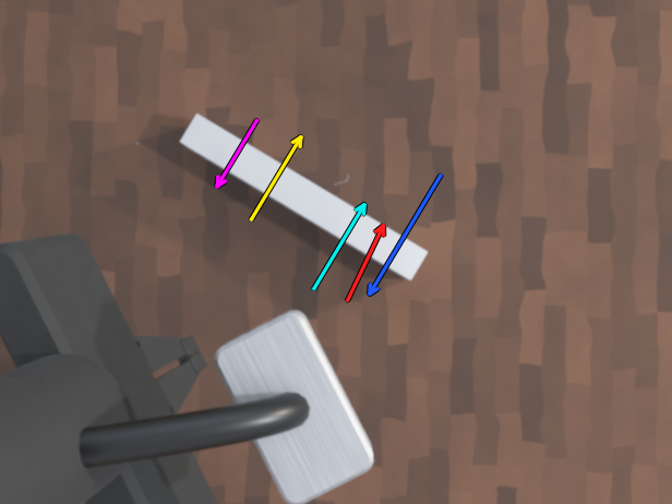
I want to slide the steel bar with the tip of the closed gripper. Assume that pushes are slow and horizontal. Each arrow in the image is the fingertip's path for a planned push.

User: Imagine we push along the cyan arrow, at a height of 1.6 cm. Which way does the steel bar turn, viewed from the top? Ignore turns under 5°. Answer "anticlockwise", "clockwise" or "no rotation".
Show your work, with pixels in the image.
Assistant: The push goes from (313, 288) to (364, 204).
In the image, it goes mostly up.
The center of mass is at (304, 198).
The push's line passes right of the center of mass.
Pushing up, right of the center of mass, turns it counterclockwise.
Answer: anticlockwise
